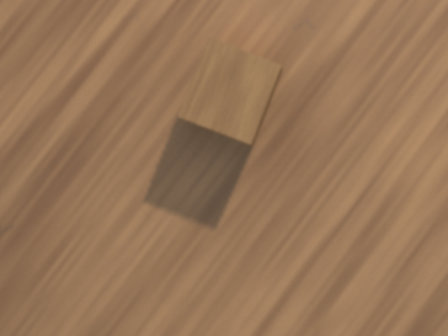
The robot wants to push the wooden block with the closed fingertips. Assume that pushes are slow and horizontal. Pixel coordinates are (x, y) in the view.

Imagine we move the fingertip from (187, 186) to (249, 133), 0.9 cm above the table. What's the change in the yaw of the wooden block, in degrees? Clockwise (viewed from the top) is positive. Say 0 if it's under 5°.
-18
